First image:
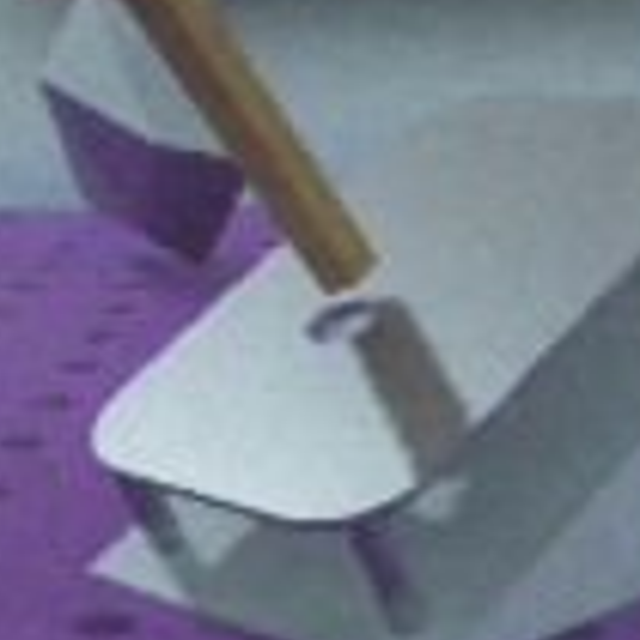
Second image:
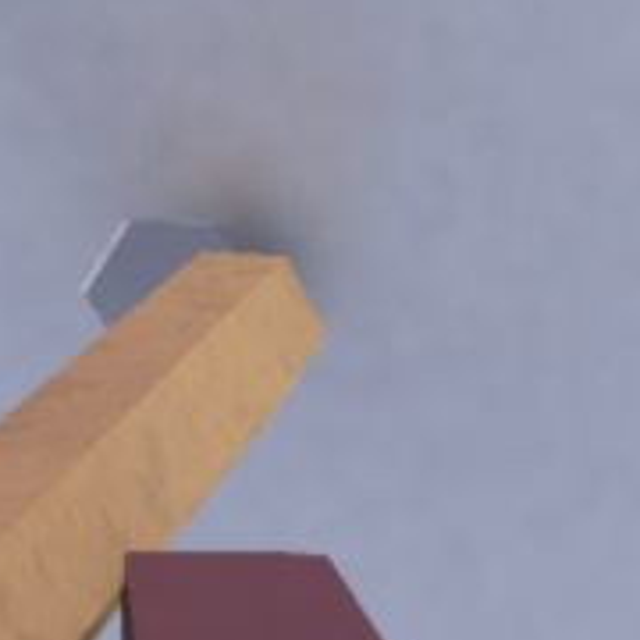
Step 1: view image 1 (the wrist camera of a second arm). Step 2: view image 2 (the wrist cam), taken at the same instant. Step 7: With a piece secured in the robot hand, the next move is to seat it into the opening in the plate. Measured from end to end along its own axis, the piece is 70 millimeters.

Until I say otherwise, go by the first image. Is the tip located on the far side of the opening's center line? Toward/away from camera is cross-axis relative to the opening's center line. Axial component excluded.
Yes

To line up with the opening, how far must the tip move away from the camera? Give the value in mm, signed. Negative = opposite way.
-3

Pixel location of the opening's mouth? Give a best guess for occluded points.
(339, 321)

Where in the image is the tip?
(347, 271)

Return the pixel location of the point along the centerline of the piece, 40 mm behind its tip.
(176, 15)

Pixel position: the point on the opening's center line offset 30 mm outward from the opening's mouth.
(259, 115)

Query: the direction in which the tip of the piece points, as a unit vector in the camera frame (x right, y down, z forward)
[0.55, 0.60, 0.58]

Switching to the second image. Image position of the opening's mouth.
(170, 297)

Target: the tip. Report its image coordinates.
(242, 326)

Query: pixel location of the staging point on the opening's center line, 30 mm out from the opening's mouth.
(146, 485)

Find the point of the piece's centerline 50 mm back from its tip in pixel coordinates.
(18, 558)

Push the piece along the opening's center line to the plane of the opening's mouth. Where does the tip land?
(243, 300)

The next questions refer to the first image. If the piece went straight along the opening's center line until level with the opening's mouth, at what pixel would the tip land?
(359, 302)
